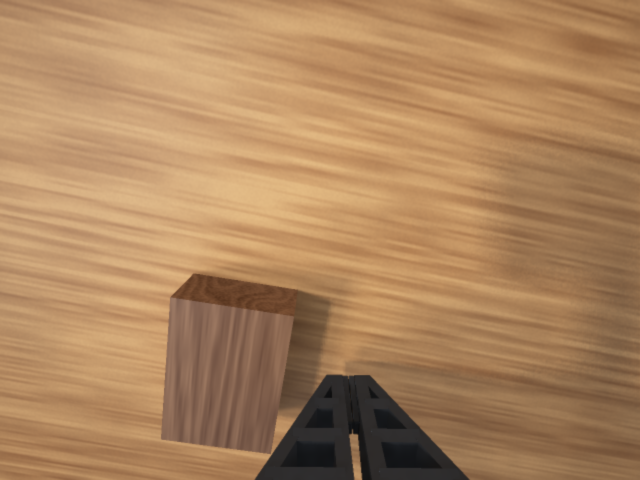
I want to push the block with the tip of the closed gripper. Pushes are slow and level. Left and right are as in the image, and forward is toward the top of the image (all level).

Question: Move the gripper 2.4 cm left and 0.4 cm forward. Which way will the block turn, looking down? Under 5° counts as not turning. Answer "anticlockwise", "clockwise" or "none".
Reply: none

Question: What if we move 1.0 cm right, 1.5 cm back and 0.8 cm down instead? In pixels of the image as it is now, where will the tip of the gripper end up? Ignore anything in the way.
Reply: [374, 402]

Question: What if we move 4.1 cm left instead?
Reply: [209, 381]
